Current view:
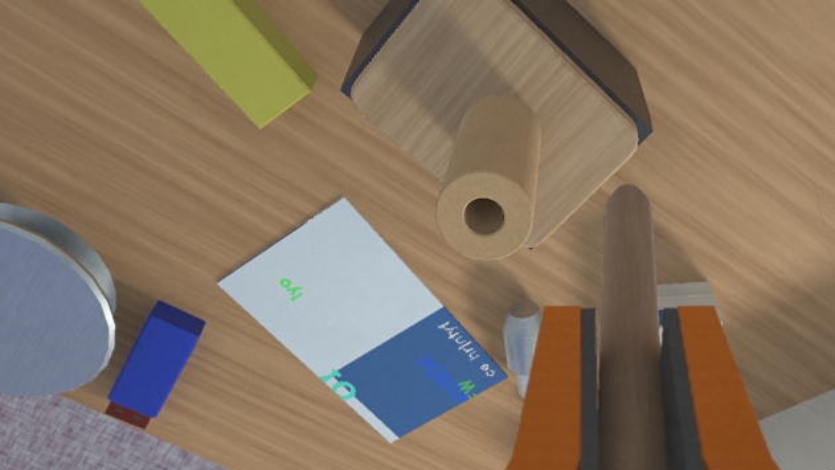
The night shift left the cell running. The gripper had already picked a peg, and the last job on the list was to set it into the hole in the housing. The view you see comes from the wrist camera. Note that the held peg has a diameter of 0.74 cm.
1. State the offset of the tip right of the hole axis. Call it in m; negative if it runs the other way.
0.025

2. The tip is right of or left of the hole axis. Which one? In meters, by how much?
Right, 0.025 m

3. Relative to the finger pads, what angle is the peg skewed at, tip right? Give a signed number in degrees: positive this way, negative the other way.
2

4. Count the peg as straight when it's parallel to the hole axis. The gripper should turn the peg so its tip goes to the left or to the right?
So the tip goes to the left.

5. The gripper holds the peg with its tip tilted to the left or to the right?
The tip is tilted to the right.

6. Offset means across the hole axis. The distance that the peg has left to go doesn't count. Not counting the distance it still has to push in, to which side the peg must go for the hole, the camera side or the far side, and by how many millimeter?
To the far side, 19 mm.

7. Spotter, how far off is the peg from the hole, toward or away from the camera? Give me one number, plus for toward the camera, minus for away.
+19 mm

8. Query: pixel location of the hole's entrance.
(483, 217)

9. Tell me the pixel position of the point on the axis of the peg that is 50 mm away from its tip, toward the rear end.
(630, 378)

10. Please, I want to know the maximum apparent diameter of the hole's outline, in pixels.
41 px

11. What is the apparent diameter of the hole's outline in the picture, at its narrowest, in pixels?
36 px

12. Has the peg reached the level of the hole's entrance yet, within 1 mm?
No

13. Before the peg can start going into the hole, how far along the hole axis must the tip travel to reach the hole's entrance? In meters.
0.028 m

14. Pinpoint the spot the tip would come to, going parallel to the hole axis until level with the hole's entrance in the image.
(621, 136)
